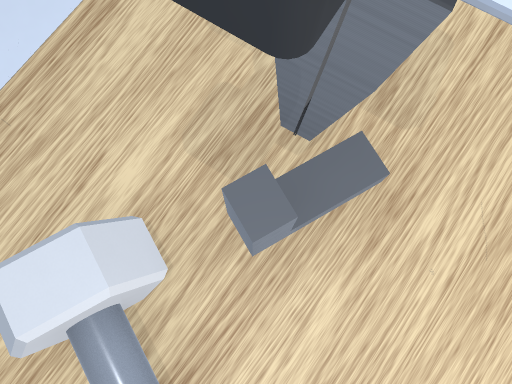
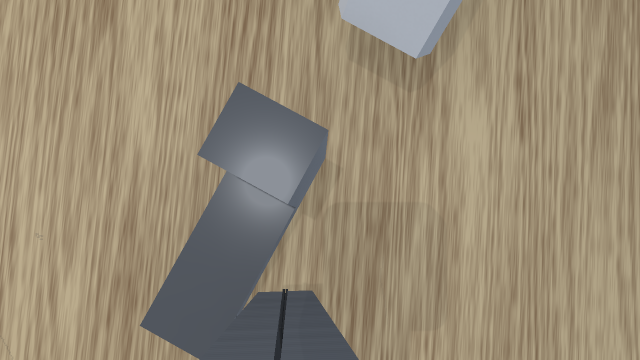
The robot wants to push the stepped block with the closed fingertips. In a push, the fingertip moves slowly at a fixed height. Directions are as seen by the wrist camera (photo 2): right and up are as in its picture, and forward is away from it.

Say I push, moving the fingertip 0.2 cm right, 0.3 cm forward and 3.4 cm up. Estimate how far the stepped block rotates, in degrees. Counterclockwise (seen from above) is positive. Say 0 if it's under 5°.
14

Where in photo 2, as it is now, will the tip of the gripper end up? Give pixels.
(294, 192)

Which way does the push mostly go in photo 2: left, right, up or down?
up

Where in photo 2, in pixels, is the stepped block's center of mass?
(249, 208)

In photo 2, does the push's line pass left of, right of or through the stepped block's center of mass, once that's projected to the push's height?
Right of it

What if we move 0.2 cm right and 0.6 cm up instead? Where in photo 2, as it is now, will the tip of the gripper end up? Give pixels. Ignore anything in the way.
(294, 292)
